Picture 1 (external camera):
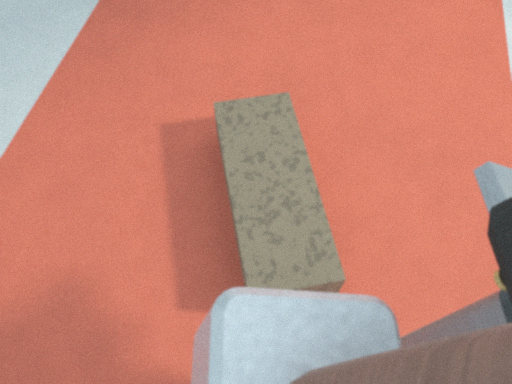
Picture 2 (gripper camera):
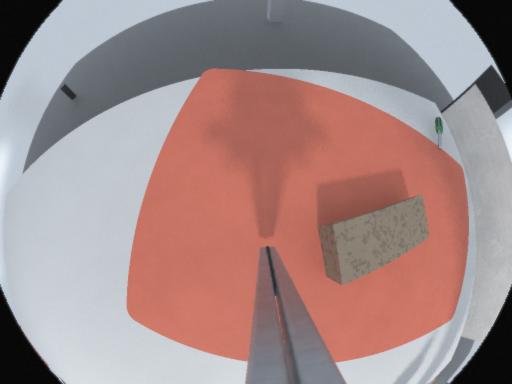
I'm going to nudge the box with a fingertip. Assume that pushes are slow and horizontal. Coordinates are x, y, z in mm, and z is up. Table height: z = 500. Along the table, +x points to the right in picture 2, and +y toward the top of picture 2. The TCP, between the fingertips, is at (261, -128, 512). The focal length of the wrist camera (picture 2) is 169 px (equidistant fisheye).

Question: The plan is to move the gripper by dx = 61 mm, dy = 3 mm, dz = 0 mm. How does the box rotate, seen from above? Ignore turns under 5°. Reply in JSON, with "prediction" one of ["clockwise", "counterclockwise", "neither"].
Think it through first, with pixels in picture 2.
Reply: The push goes from (267, 250) to (338, 242).
In picture 2, it goes mostly right.
The center of mass is at (383, 233).
The push's line passes through the center of mass.
Pushing right, through the center of mass, slides it with almost no turn.
Answer: {"prediction": "neither"}
